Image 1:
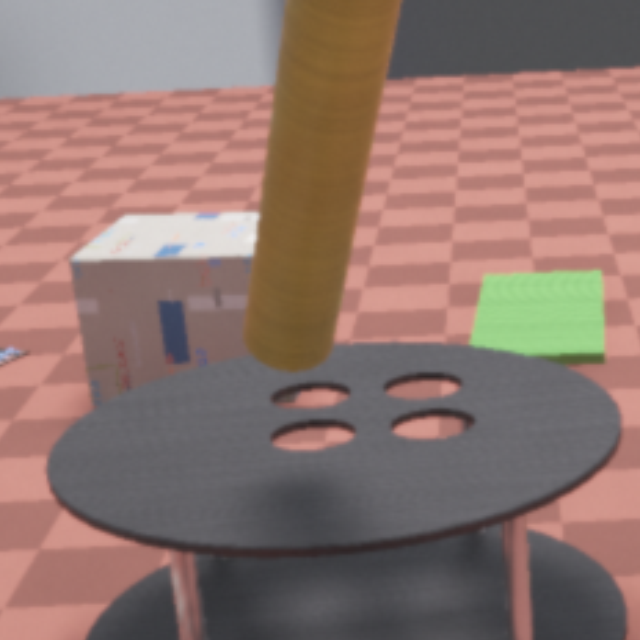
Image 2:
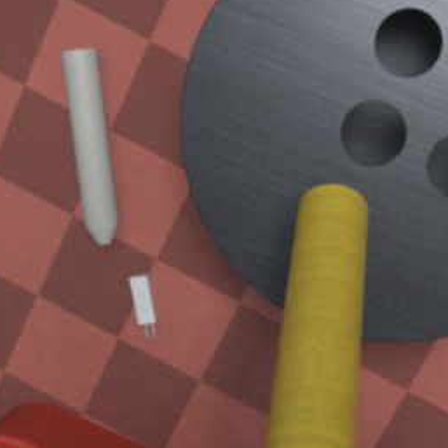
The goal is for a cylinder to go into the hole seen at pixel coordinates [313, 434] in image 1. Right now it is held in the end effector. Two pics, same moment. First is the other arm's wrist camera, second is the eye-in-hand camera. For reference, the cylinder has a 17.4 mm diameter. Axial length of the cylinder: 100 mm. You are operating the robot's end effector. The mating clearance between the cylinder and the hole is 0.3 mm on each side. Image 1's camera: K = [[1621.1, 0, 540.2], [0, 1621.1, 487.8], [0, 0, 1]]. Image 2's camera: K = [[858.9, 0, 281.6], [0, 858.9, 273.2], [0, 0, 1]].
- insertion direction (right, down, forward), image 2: [0.12, -0.22, 0.97]
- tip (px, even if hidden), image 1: (287, 341)
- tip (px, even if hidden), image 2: (333, 207)
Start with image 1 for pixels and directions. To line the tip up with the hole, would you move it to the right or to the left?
right
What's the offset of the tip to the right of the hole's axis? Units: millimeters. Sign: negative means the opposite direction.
-3.1
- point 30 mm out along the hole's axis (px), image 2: (370, 141)
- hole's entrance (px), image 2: (373, 133)
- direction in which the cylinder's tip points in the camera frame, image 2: [0.11, -0.73, 0.68]
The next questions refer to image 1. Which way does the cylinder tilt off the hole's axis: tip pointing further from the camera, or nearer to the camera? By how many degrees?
32 deg further
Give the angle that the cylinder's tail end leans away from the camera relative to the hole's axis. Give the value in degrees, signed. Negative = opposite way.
-32
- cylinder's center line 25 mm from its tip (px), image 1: (302, 250)
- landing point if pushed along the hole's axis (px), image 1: (301, 467)
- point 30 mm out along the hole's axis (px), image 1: (298, 295)
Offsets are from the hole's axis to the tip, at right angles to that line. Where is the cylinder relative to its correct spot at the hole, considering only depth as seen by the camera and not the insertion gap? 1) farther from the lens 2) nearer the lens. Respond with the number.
2
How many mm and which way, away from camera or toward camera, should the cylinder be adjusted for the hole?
18.6 mm away from the camera.
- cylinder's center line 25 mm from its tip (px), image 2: (326, 281)
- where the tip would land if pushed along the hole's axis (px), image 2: (339, 193)
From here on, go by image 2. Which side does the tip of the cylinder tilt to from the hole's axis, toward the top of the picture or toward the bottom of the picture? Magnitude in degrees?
34 deg up
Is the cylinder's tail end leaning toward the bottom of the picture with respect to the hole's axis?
yes
